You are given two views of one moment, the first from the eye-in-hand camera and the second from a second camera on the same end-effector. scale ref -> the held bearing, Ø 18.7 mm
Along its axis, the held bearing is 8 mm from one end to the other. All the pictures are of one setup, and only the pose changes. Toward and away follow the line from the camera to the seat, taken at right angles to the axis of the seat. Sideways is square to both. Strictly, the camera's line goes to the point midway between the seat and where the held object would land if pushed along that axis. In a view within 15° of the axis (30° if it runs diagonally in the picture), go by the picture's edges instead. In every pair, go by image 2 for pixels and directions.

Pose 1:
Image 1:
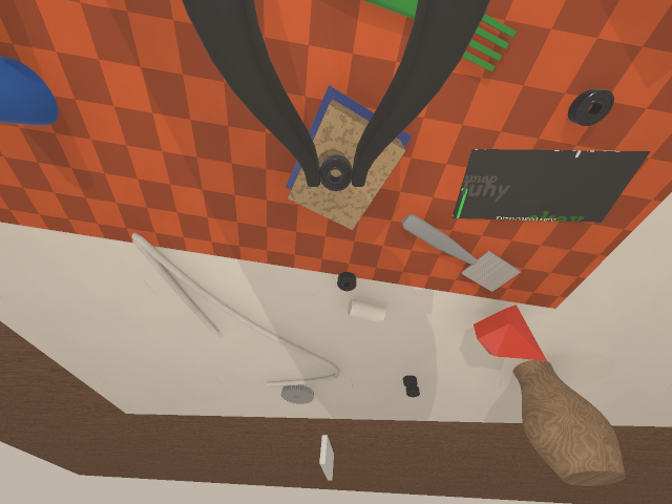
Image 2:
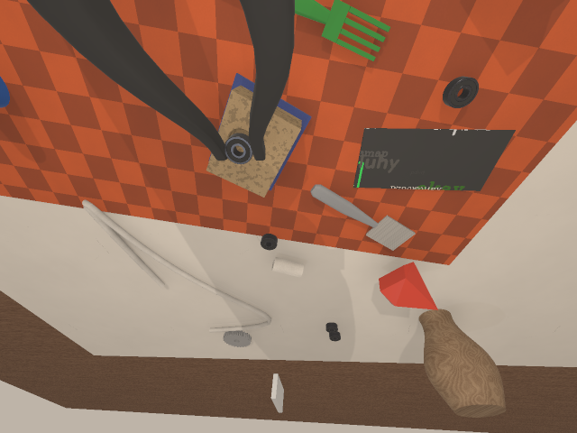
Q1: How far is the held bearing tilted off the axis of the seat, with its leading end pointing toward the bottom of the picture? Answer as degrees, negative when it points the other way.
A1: 0
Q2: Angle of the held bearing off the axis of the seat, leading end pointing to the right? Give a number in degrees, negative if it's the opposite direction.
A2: 0
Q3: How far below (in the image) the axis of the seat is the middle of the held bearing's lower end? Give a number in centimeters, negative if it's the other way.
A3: -0.15
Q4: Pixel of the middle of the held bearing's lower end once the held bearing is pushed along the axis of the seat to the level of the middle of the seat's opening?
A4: [244, 141]

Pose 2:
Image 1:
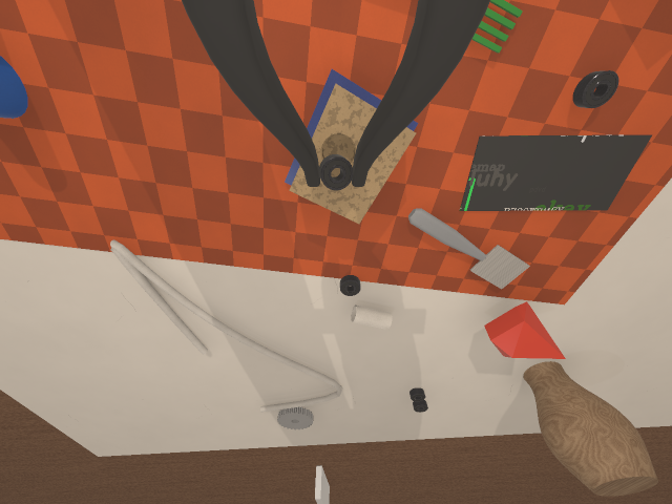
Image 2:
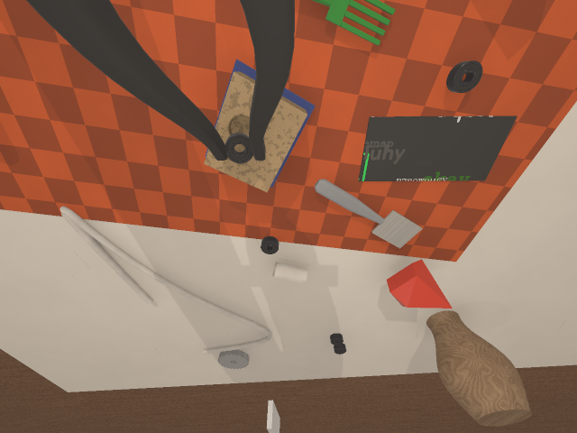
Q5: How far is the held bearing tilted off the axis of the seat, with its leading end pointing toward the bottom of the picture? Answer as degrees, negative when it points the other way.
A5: 1
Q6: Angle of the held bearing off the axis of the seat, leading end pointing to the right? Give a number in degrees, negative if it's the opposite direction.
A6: -12
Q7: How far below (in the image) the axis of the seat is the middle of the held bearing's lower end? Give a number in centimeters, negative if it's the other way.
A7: 0.92
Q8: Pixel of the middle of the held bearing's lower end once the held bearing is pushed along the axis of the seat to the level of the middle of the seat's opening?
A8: [240, 145]

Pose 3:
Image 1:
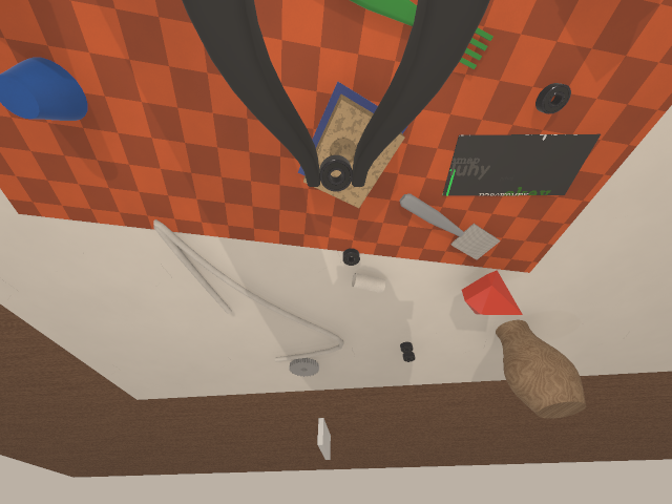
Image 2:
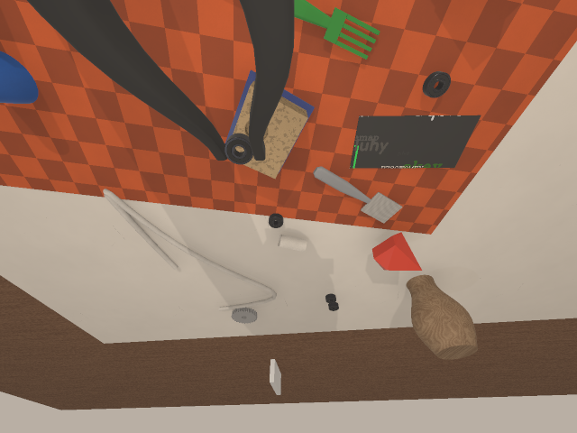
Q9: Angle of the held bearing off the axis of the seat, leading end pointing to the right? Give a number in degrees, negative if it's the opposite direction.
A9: -3
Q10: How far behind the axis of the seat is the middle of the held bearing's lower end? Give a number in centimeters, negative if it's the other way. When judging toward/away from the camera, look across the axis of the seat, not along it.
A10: -0.14
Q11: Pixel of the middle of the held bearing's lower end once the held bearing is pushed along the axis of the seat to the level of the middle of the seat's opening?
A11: [249, 126]

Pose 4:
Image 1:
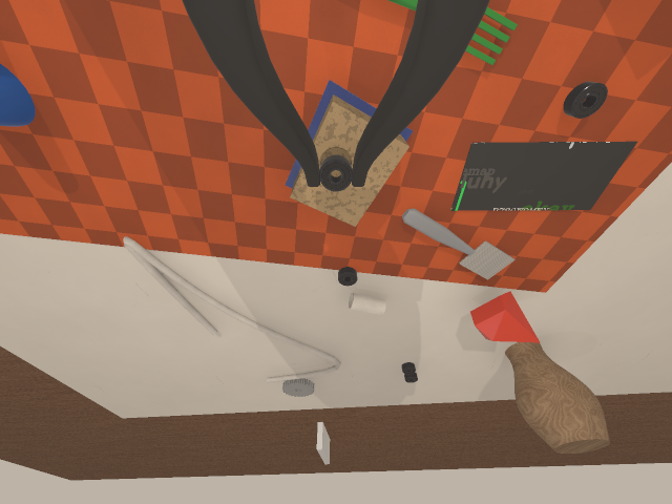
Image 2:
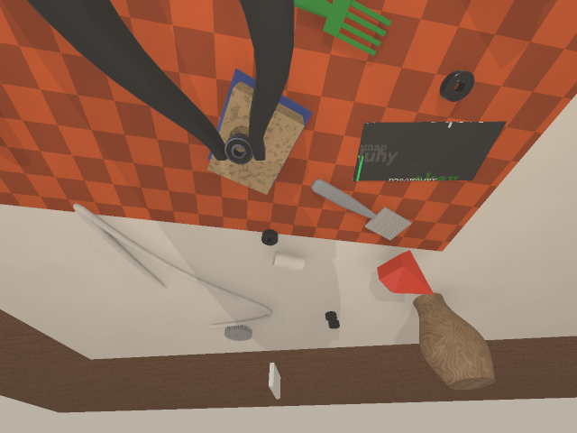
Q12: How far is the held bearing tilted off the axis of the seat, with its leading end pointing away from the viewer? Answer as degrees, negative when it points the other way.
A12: 0
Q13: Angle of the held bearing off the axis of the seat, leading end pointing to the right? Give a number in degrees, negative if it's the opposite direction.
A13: 0
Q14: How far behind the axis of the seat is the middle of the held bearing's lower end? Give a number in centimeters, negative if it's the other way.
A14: 0.00
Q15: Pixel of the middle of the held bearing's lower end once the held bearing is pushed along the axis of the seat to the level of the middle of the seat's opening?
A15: [243, 141]

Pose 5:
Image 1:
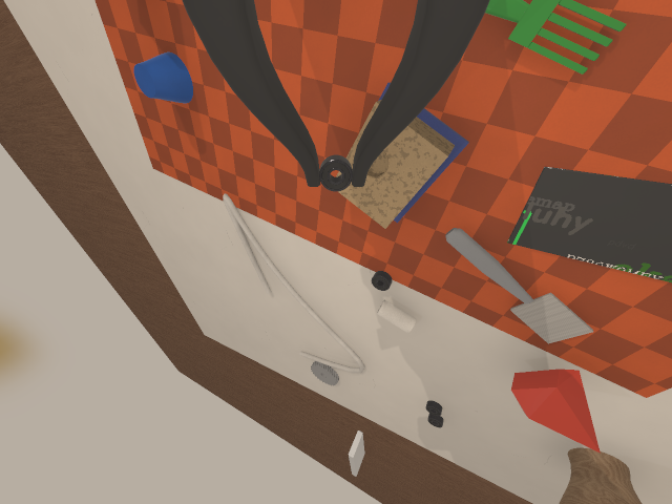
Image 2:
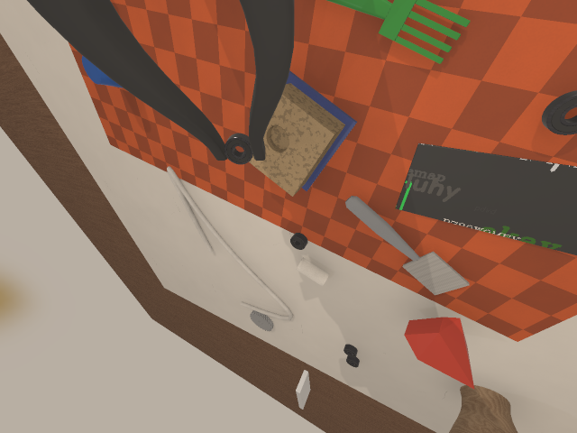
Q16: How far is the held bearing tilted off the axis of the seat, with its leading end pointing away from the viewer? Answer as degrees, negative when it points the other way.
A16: 24
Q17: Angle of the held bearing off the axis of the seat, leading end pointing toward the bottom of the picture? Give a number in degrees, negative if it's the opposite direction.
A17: -15
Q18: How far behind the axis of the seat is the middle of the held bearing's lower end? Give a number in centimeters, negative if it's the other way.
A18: 1.03
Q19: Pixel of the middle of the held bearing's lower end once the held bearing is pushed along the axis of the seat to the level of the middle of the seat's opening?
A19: [262, 135]

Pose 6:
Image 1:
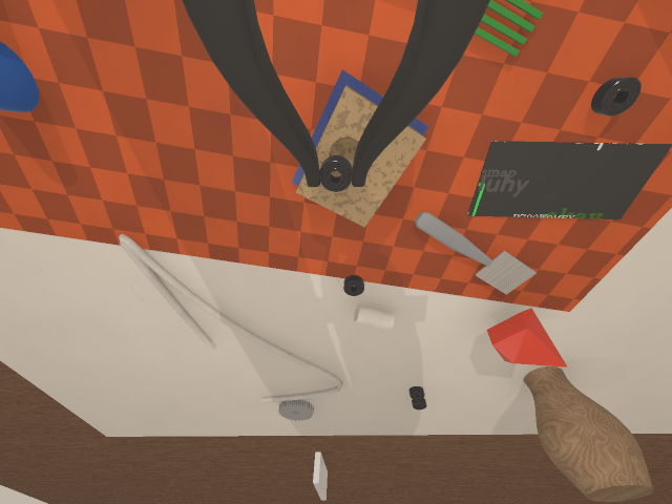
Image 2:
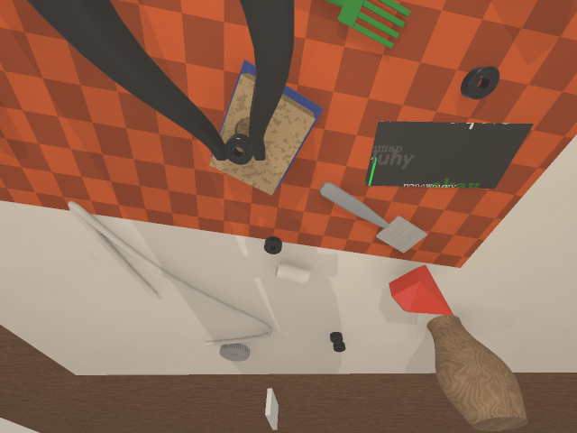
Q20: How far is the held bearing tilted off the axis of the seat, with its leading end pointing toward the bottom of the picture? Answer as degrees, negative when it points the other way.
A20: -7
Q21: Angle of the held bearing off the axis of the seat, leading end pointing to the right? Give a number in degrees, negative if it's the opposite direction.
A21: 3
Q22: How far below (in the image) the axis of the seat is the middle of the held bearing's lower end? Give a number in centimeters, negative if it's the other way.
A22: 0.76
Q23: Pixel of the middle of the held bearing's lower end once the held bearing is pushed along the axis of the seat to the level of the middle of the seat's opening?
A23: [241, 145]
